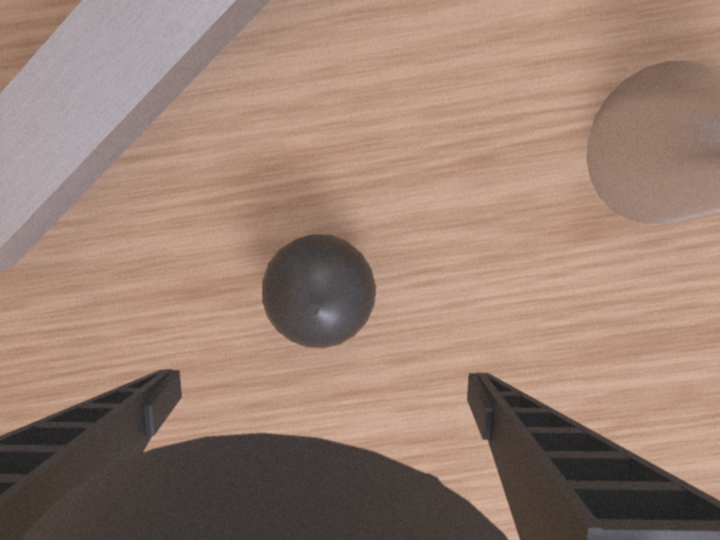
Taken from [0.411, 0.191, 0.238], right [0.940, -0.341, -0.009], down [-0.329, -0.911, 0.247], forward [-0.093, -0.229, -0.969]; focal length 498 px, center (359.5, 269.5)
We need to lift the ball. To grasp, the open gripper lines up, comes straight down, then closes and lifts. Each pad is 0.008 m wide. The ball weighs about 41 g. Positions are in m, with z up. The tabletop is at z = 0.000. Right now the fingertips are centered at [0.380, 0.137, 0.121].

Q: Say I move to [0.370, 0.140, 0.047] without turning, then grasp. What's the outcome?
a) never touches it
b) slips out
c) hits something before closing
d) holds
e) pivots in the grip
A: b

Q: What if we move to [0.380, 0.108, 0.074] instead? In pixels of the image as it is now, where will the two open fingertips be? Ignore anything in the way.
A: [261, 393] and [465, 395]

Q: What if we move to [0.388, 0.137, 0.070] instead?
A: [251, 310] and [459, 312]

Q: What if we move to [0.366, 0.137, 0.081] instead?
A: [186, 341] and [405, 343]

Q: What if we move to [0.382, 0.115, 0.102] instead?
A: [238, 414] and [481, 417]

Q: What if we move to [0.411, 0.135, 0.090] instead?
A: [310, 314] and [545, 316]

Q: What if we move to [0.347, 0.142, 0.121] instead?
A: [58, 405] and [339, 408]

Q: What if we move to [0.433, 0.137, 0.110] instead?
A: [372, 305] and [646, 307]

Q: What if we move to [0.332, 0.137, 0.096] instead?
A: [72, 393] and [305, 395]
